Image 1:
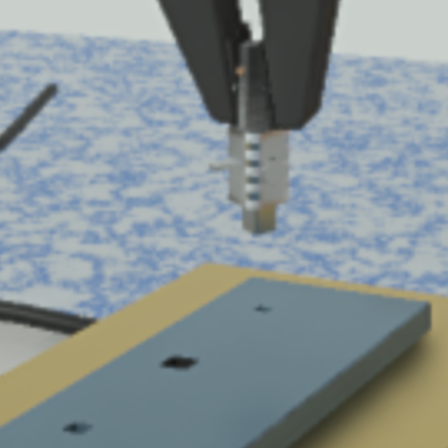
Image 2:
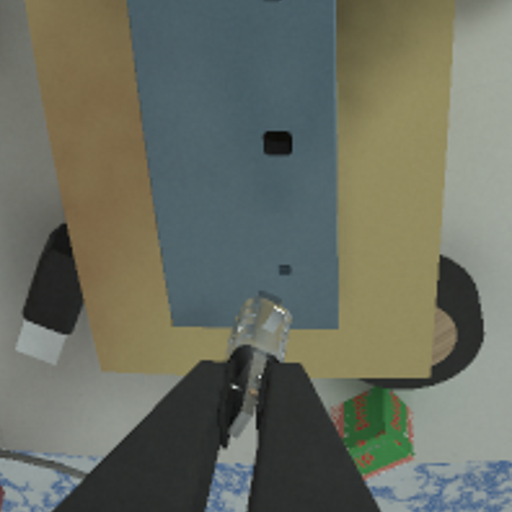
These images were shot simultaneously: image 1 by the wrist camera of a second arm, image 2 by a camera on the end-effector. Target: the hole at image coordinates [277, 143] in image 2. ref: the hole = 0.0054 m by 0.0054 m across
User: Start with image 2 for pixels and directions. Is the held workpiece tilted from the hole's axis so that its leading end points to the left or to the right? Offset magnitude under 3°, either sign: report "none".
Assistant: right
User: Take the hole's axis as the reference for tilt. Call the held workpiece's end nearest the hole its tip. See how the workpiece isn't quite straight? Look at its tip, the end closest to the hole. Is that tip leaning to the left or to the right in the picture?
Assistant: Right
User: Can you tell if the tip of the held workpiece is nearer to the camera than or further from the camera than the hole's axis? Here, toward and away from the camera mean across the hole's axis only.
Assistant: further
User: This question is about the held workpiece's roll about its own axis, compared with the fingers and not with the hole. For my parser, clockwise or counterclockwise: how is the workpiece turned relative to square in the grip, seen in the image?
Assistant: clockwise
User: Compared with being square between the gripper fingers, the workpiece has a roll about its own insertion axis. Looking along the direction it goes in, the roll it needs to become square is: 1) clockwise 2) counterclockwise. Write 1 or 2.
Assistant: 2
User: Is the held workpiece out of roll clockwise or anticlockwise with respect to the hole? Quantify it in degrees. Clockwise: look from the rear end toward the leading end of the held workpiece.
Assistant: Can't tell exactly from this view: somewhere between 53° clockwise and 25° clockwise. I'd look again from closer, or from another side.
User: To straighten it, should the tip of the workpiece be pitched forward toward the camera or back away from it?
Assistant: The tip should be pitched forward toward the camera.
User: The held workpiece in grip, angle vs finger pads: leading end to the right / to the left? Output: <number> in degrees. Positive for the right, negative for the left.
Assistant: 3
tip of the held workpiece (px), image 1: (259, 229)
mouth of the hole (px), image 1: (179, 362)
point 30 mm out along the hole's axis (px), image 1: (176, 183)
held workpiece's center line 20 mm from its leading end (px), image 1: (258, 118)
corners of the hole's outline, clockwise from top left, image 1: (156, 365), (173, 355), (201, 360), (185, 370)
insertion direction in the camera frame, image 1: [0.01, 0.98, 0.21]
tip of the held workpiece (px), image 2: (266, 302)
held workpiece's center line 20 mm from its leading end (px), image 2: (251, 371)
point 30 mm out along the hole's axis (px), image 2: (264, 242)
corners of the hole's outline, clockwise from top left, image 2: (262, 131), (291, 131), (292, 155), (264, 155)
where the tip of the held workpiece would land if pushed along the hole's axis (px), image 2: (273, 249)
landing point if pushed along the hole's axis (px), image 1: (259, 319)
